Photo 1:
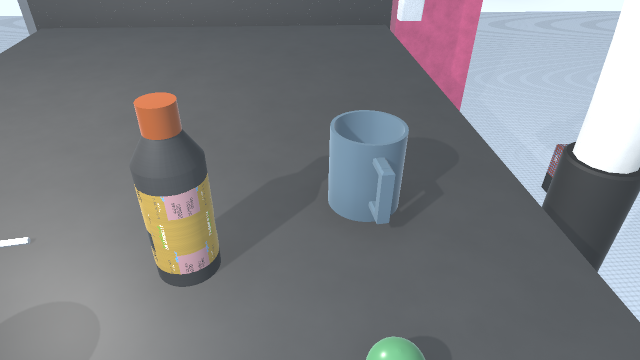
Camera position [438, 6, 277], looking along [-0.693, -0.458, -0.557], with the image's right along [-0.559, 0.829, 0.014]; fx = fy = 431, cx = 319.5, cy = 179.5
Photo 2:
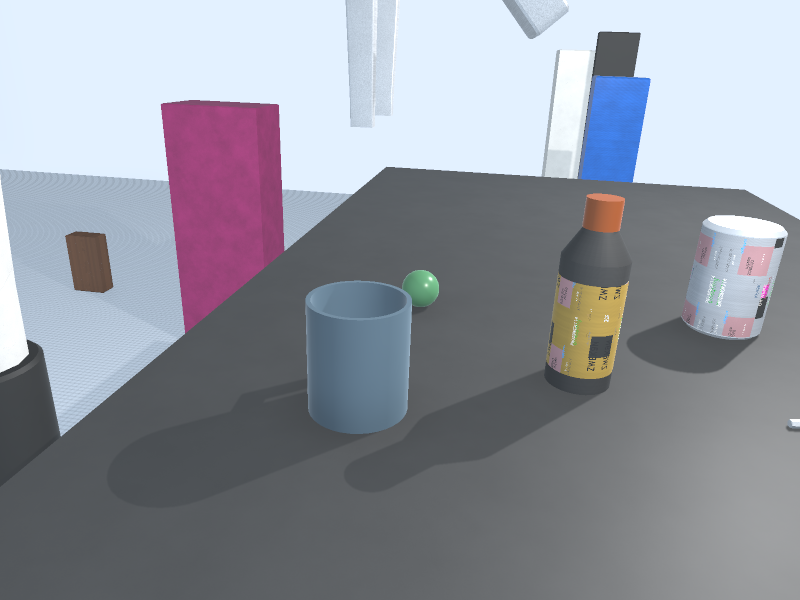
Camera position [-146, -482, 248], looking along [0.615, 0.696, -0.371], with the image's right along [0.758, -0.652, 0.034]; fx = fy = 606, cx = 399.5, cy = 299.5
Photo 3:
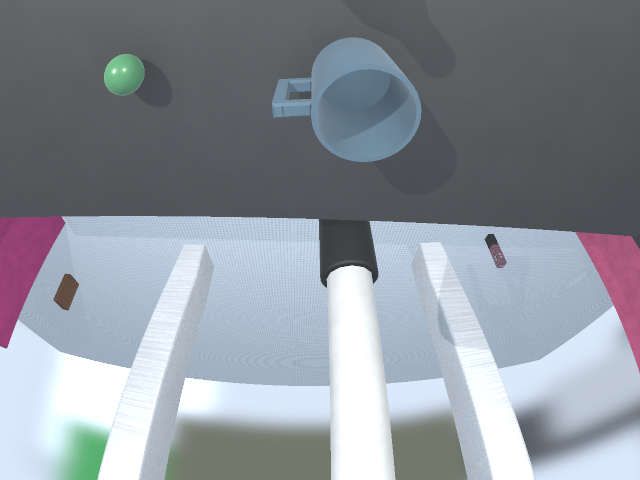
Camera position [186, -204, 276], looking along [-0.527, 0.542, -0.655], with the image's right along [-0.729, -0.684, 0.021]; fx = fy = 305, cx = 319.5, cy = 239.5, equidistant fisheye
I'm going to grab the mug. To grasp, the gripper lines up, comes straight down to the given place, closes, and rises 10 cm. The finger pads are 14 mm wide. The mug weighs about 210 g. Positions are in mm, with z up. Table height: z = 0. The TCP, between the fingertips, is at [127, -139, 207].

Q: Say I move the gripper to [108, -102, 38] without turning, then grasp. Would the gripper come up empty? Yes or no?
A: Yes
